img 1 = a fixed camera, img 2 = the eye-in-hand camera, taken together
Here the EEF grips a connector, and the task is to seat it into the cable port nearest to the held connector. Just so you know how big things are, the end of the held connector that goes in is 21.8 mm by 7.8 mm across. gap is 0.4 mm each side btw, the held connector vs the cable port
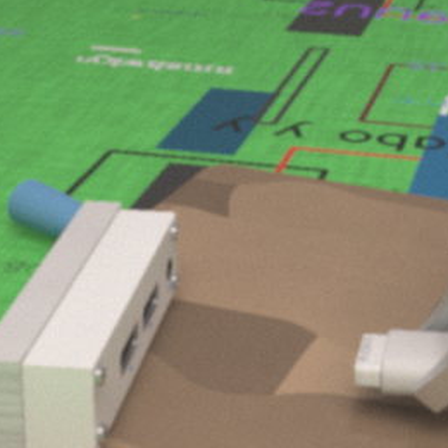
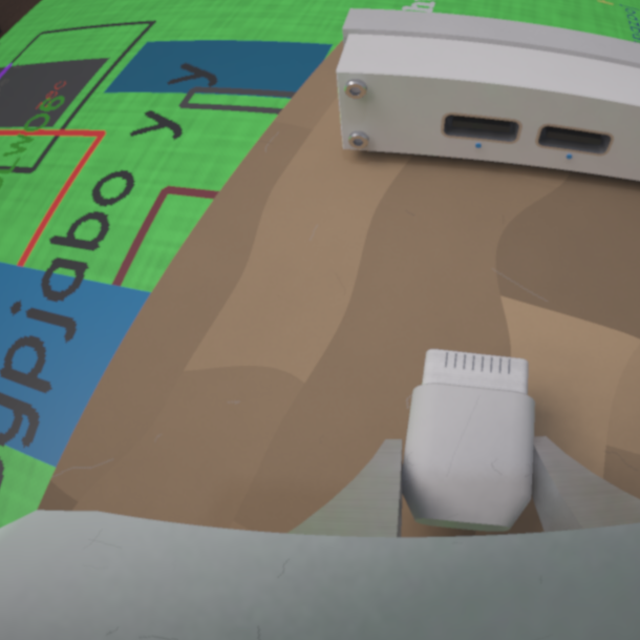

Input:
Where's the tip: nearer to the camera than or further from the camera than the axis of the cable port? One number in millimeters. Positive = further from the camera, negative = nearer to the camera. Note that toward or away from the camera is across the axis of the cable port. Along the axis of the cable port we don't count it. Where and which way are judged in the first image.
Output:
-1.1

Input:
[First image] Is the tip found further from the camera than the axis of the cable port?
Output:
no

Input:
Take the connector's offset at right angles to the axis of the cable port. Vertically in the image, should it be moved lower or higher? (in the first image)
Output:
Lower

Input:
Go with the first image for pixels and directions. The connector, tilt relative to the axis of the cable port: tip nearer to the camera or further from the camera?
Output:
further

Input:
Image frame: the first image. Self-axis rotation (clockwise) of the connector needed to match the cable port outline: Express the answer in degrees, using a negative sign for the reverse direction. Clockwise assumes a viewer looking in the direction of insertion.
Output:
1.7

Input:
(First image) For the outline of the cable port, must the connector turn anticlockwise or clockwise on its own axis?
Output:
clockwise

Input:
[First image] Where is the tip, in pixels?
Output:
[359, 359]

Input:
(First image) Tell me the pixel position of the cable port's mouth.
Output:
[129, 348]

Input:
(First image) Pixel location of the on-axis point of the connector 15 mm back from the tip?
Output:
[405, 362]

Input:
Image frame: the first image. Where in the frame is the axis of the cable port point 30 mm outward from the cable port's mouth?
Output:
[220, 353]

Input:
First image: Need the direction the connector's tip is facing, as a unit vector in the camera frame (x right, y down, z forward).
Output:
[-1.00, -0.04, 0.09]

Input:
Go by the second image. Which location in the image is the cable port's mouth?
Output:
[481, 128]

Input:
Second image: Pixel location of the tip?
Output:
[476, 361]

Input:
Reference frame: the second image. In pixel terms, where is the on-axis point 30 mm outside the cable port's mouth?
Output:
[481, 202]

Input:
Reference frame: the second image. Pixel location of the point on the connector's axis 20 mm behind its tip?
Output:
[469, 451]

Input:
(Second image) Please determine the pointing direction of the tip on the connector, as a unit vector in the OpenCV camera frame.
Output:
[0.11, -0.85, 0.52]

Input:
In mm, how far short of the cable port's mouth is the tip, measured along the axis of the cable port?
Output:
76.1 mm

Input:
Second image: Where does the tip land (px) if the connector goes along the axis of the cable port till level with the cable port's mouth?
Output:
[479, 125]

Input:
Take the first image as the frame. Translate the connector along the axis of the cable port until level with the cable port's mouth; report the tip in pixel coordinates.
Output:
[129, 346]

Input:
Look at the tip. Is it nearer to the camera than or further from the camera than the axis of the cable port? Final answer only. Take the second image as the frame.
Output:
nearer

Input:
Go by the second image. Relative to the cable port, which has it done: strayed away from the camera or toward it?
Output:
toward
